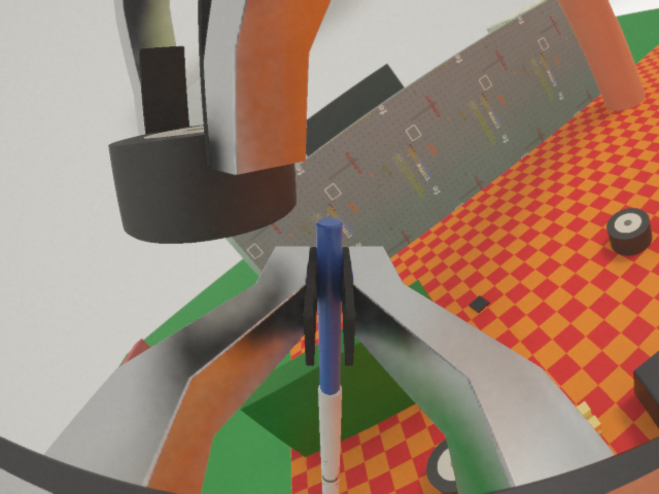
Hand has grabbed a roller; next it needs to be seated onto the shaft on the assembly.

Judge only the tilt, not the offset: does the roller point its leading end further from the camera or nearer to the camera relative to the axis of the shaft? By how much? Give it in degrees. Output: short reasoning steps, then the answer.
If it were straight, the roller would be seen about 72° from end-on
It's seen about 74° from end-on
Its rear end leans 74 - 72 = 2° further from the camera, so its leading end points nearer to the camera
Answer: Nearer, 2°
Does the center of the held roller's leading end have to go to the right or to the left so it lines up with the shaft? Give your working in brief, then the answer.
Leading end at (209, 210), shaft at (329, 221)
Gap along the axis ≈ 3.2 mm
Pushed straight on, it lands at (211, 222)
Its miss has a component of 119.0 px to the left
Scale that way ≈ 4.19 px/mm
Offset = 119.0 / 4.19 = 28.4 mm
Answer: Right
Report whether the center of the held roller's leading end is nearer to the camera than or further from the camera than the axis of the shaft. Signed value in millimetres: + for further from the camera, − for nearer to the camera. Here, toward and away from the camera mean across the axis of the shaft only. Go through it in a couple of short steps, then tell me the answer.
Leading end at (209, 210), shaft at (329, 221)
Gap along the axis ≈ 3.2 mm
Pushed straight on, it lands at (211, 222)
Its miss has a component of 8.2 px further from the camera
Scale that way ≈ 1.47 px/mm
Offset = 8.2 / 1.47 = 5.6 mm
Answer: 5.6
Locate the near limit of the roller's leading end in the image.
(194, 244)
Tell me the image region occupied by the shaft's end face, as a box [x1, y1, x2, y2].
[317, 217, 340, 225]
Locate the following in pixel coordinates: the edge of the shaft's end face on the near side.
(331, 225)
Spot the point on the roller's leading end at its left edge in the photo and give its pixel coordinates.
(129, 219)
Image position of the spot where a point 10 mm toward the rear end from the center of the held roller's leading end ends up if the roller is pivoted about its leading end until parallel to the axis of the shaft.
(204, 170)
